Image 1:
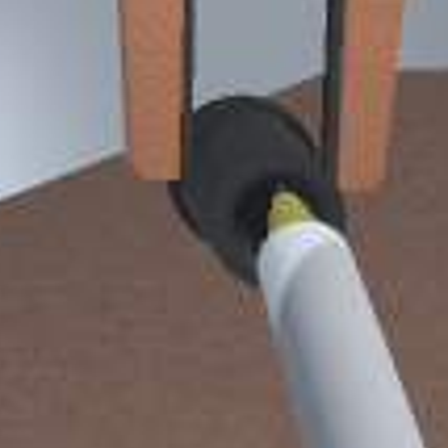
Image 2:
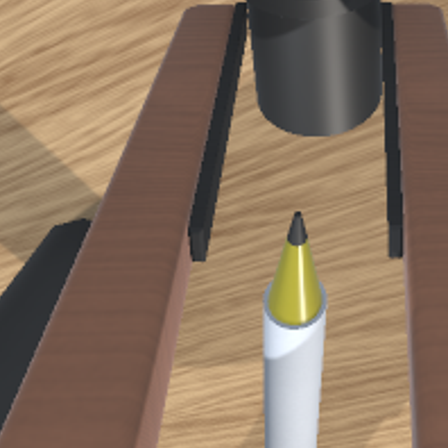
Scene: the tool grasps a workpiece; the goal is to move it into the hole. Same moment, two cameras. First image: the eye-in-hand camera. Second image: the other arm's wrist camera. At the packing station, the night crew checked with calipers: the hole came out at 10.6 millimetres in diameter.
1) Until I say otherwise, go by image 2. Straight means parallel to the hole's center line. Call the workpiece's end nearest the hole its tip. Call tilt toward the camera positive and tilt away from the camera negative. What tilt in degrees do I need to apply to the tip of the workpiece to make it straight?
-6°
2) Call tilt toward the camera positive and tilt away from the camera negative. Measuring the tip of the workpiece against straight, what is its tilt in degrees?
+6°
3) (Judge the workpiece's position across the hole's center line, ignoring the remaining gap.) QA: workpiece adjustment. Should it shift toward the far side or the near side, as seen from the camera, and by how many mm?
Far side, 7.9 mm
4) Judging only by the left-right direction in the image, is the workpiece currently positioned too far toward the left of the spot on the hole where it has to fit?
Yes
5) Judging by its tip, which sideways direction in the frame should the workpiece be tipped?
Left
